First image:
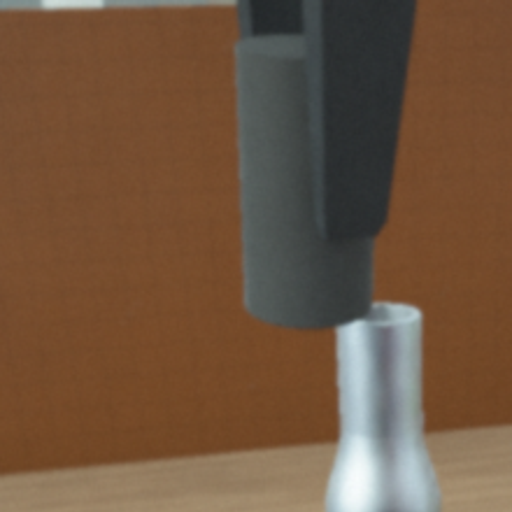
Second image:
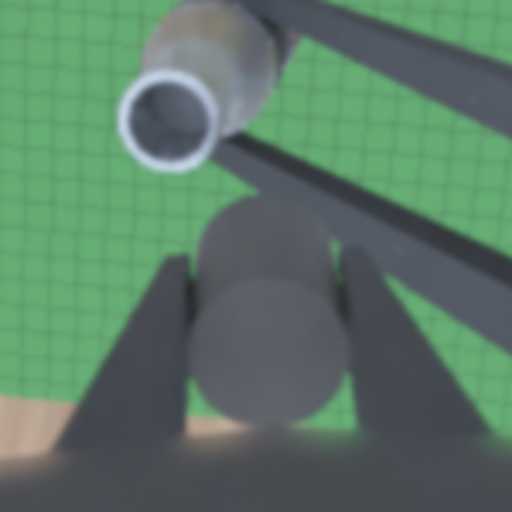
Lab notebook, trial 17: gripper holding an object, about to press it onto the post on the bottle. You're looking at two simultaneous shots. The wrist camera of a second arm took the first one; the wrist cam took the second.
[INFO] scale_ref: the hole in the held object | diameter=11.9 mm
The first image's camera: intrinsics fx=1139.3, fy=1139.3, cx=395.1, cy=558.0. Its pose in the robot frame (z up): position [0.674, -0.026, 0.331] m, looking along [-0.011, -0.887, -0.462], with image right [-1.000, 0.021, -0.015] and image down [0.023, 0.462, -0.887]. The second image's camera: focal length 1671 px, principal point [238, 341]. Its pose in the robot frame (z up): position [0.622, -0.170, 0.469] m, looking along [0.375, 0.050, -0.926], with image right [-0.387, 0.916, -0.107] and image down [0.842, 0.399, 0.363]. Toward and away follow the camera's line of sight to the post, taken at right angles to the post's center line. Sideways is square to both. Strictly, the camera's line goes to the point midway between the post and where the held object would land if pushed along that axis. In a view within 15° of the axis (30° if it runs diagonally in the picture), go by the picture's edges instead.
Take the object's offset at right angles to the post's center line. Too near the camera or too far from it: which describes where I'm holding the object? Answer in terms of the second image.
Too far from it.
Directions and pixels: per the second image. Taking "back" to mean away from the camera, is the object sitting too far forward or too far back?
too far back
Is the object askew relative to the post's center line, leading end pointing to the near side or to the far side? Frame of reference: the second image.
Far side
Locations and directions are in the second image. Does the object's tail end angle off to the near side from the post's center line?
Yes
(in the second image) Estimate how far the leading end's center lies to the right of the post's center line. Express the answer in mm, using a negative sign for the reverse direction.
16.7
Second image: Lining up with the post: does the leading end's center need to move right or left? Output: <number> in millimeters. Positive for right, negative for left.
-16.7
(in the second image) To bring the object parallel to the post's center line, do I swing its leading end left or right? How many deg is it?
7° right
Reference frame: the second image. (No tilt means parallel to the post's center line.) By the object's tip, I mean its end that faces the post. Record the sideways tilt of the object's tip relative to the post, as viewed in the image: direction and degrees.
Left, 7°
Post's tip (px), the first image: [378, 313]
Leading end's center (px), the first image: [308, 306]
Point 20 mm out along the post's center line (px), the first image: [374, 157]
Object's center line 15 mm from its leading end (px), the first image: [308, 179]
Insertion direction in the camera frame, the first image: [0.02, 0.90, 0.43]
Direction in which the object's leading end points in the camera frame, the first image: [-0.04, 0.84, 0.54]
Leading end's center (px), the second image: [264, 259]
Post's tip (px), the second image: [168, 122]
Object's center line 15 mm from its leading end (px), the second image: [266, 305]
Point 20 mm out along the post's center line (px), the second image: [132, 168]
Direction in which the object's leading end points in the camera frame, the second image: [0.00, -0.36, 0.93]
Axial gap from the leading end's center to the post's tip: 4.9 mm
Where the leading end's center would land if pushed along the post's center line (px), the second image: [270, 246]
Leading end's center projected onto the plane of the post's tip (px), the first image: [311, 346]
